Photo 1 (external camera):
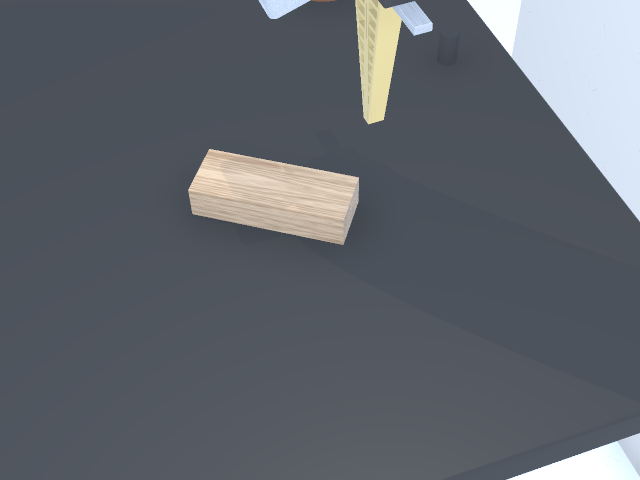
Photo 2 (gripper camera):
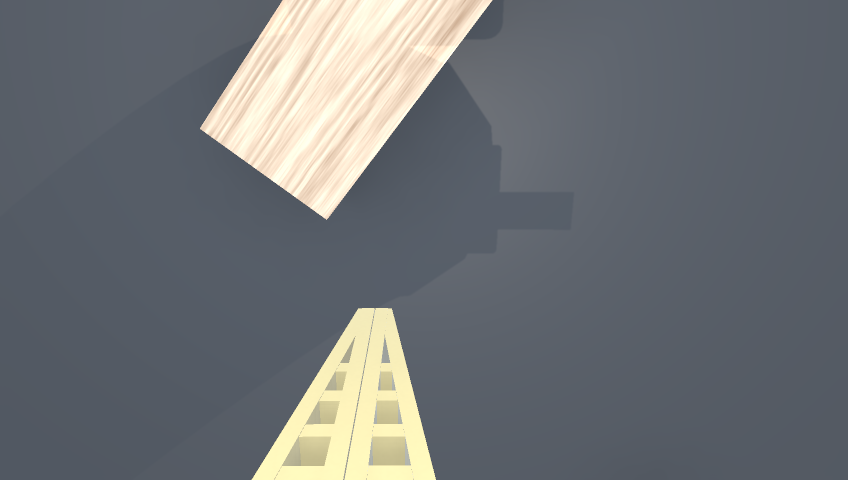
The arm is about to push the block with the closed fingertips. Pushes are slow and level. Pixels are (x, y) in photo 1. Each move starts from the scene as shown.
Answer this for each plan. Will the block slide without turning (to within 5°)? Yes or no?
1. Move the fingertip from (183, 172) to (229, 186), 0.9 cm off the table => Yes
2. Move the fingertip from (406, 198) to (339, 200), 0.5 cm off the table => Yes
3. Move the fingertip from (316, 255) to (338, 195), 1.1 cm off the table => No
